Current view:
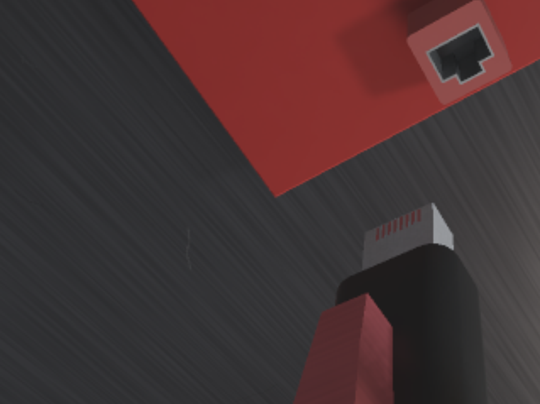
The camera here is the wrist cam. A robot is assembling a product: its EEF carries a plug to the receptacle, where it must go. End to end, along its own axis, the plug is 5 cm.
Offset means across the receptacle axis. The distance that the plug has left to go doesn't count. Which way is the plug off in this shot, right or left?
It's off to the left.

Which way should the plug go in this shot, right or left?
It should go right.

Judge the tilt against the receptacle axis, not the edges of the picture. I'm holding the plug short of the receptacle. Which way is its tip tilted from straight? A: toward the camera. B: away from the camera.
A

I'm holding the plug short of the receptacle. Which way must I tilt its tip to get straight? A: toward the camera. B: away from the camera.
B

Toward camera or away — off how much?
5.2 mm away from the camera.

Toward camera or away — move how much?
5.2 mm toward the camera.

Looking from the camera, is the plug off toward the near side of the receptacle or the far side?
Far side
